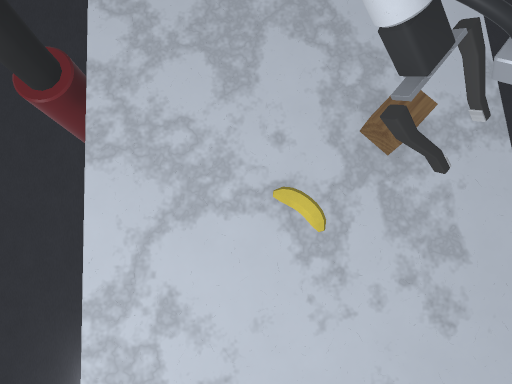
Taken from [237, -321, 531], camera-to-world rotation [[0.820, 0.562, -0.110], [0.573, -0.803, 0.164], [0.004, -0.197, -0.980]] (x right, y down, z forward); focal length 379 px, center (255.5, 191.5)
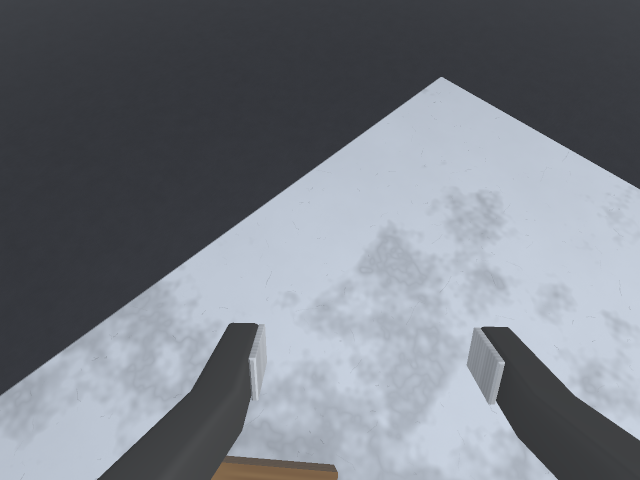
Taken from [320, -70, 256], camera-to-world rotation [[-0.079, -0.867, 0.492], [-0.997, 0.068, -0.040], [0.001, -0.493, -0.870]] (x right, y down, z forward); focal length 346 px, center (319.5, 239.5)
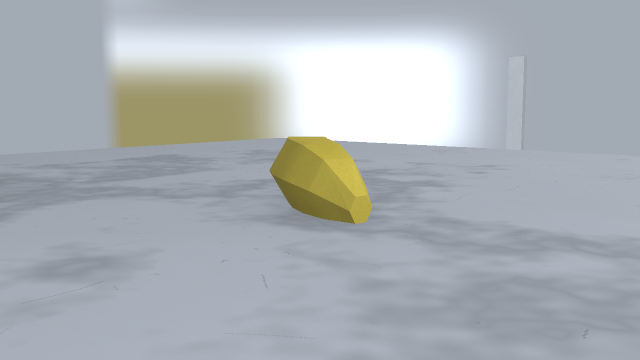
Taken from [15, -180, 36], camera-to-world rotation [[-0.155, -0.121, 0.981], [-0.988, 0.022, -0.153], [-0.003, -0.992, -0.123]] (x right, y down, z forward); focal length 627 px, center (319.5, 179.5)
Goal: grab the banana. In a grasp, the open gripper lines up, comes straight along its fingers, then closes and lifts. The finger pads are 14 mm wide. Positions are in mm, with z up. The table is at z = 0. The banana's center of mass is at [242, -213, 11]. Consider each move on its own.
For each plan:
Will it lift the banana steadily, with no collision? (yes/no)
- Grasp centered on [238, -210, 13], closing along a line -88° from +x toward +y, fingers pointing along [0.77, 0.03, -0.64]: yes
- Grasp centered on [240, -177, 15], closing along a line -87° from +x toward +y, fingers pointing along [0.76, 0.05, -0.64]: no
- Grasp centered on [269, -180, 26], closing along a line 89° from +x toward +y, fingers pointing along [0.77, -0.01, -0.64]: no
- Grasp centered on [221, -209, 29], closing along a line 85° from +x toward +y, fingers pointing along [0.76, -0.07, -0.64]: no
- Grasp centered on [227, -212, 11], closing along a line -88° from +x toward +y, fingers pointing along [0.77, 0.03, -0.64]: yes
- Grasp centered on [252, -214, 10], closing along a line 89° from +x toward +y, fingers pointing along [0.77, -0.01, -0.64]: yes
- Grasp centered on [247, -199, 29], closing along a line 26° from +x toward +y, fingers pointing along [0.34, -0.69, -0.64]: no
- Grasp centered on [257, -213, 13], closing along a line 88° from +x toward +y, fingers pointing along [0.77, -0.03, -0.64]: yes
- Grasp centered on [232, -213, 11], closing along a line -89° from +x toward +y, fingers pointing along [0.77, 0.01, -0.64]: yes
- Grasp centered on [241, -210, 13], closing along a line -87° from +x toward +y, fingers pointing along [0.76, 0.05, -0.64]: yes
